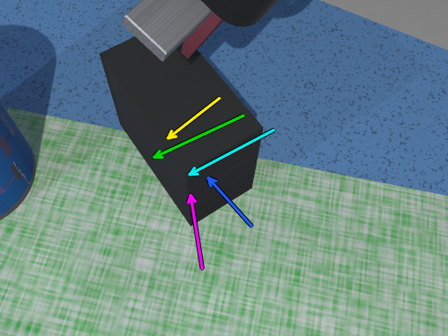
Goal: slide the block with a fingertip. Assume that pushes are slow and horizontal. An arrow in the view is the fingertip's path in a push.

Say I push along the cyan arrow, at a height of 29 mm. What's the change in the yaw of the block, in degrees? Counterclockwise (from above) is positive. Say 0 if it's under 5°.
-39
